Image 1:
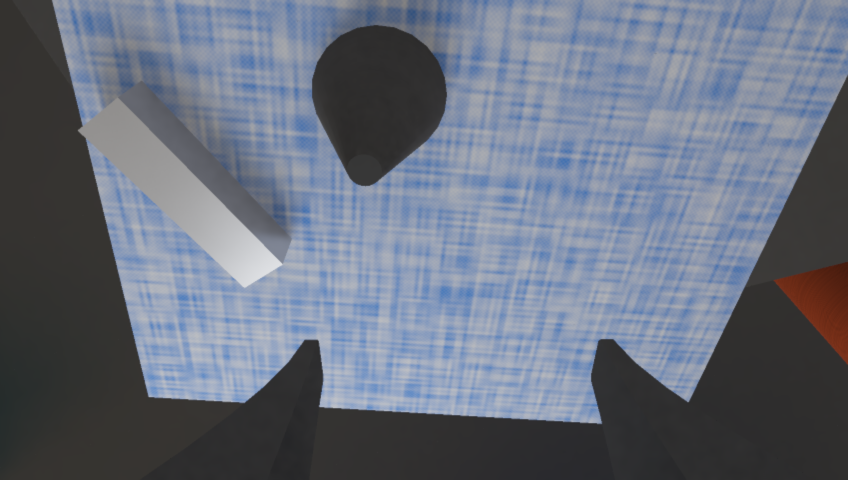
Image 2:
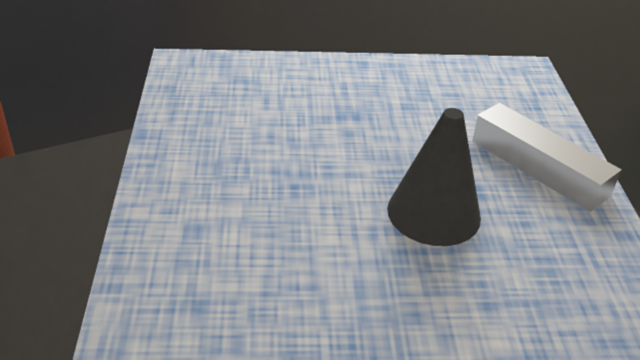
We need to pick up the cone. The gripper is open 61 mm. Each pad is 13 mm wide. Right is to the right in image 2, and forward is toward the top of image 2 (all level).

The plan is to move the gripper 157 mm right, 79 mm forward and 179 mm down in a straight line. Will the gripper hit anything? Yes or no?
No
